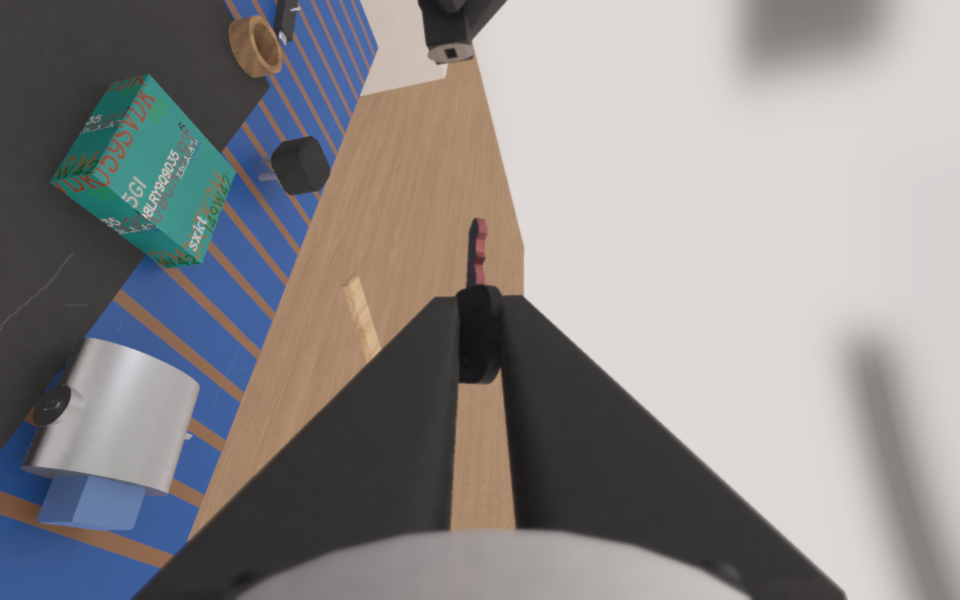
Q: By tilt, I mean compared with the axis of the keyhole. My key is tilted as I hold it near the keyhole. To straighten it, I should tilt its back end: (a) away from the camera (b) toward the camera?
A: a
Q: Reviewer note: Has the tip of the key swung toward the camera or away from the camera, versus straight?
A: The tip has swung 15° away from the camera.
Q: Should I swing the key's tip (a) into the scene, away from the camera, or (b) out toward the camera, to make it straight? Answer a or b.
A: b
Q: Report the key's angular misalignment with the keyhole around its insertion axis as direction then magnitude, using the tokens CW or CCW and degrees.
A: CW 34
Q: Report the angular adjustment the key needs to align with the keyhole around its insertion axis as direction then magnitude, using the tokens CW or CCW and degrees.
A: CCW 34
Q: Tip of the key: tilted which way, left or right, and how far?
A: 9° to the right
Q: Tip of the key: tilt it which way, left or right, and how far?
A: 9° to the left
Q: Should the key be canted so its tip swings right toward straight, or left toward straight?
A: Left
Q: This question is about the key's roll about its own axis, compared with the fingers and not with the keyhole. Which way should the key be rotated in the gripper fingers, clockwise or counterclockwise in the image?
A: Counterclockwise
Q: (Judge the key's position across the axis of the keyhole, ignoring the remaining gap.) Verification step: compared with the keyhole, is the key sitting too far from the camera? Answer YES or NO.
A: YES
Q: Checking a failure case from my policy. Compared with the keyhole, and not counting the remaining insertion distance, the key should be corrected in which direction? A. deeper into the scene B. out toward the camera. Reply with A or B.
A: B
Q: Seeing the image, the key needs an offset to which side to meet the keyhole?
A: The left
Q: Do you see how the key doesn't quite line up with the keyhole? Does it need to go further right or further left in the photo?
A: It needs to go further left.
